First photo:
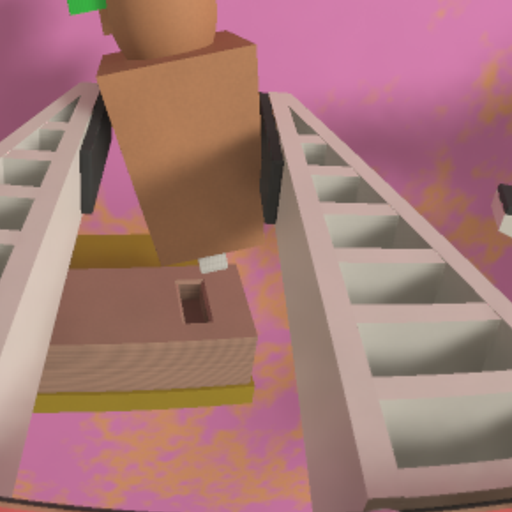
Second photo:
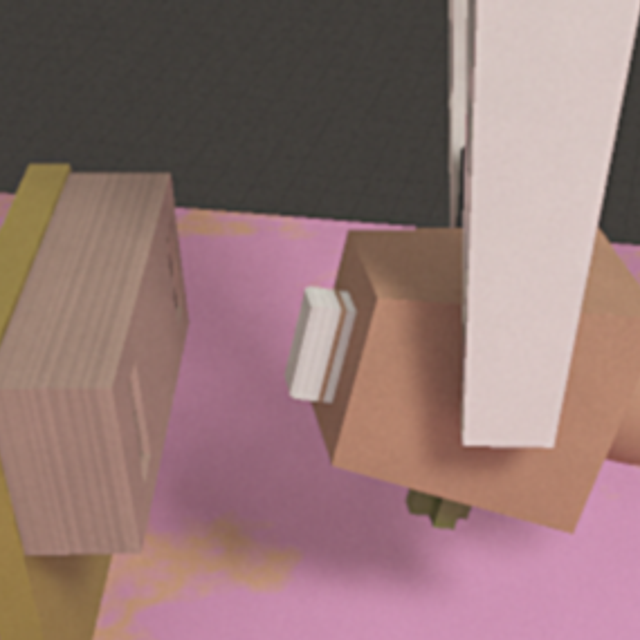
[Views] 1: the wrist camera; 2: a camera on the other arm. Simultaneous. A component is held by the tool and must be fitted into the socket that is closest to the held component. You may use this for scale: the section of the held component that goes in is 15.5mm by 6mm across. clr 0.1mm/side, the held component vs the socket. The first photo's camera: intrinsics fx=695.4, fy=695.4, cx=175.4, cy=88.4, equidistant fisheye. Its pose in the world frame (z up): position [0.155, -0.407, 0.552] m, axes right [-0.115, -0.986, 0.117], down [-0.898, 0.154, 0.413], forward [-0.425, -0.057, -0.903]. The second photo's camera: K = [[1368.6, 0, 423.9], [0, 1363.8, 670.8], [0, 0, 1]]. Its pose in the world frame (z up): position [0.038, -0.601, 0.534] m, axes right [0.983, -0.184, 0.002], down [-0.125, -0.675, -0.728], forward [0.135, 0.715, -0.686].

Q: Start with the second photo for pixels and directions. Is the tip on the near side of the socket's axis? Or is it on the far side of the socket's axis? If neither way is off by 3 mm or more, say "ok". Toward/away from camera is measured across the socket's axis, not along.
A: Near side
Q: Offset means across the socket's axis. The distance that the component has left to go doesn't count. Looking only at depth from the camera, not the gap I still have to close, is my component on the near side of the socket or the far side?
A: It's on the near side.
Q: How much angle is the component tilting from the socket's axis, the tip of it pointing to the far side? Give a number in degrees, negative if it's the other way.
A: -19
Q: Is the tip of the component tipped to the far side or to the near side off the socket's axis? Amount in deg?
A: Near side, 19 degrees
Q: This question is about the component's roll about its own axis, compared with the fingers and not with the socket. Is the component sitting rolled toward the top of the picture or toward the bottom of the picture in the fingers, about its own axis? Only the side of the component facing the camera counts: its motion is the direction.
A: Down
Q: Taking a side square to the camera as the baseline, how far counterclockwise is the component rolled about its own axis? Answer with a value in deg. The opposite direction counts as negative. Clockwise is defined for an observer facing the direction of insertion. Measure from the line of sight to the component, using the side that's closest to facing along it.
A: 28
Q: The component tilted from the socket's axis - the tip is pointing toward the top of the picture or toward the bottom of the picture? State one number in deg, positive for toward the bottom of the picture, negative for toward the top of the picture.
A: -7
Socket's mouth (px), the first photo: (193, 300)
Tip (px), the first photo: (210, 258)
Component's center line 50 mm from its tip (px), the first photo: (168, 42)
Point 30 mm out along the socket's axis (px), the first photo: (201, 207)
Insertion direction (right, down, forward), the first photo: [-0.05, 0.91, 0.41]
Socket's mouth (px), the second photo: (139, 422)
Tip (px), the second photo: (297, 342)
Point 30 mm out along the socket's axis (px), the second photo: (331, 420)
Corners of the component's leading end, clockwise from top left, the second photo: (305, 288), (311, 307), (290, 394), (284, 375)
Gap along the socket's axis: 26 mm
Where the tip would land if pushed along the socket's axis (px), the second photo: (126, 344)
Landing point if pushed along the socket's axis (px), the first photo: (202, 337)
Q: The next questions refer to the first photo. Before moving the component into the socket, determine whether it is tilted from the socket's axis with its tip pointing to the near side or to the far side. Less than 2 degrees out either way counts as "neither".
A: Near side
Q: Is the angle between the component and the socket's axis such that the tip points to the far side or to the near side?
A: Near side
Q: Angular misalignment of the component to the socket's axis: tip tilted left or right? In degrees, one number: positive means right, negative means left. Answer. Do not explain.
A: 15
